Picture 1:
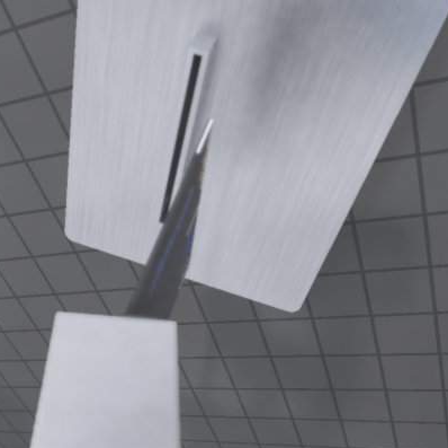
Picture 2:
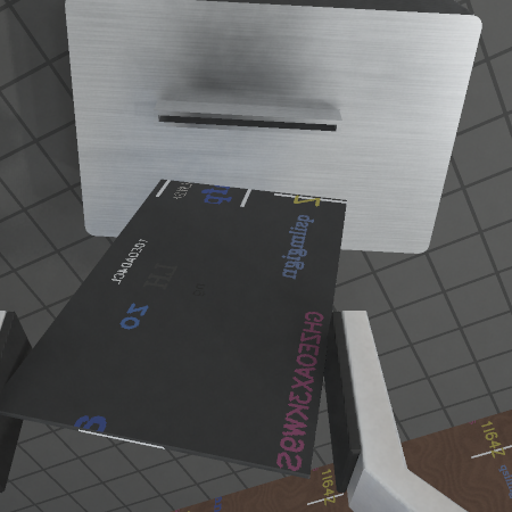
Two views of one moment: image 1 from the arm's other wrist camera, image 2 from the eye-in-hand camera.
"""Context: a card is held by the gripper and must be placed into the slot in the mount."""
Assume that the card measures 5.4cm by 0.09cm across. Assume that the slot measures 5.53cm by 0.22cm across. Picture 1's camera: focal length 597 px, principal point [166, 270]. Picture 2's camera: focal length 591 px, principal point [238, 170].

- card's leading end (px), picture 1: [197, 202]
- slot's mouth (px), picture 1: [177, 149]
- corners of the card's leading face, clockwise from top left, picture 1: [208, 123], [212, 124], [189, 262], [186, 261]
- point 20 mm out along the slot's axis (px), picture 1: [157, 190]
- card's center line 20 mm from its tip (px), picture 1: [172, 265]
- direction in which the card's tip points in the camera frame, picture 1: [0.32, -0.78, 0.54]
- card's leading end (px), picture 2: [251, 190]
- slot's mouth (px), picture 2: [247, 123]
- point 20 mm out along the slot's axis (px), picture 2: [246, 151]
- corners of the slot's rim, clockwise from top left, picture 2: [158, 115], [336, 124], [335, 131], [159, 121]
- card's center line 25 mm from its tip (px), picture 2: [230, 237]
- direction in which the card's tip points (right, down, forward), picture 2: [0.22, -0.43, 0.87]
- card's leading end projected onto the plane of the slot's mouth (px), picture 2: [252, 155]
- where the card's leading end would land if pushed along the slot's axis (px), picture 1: [217, 154]
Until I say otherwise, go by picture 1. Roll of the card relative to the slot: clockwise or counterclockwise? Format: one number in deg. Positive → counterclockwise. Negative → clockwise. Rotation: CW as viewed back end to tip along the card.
3
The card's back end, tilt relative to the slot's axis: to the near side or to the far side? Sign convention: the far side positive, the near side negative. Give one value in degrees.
11
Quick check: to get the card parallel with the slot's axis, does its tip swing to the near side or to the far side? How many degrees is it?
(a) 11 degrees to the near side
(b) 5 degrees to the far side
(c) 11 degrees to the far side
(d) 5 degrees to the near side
c
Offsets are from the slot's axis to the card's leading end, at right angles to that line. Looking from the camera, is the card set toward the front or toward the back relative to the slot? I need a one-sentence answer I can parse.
It is set toward the front.
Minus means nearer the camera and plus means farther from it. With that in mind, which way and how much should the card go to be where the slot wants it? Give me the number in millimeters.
+4 mm
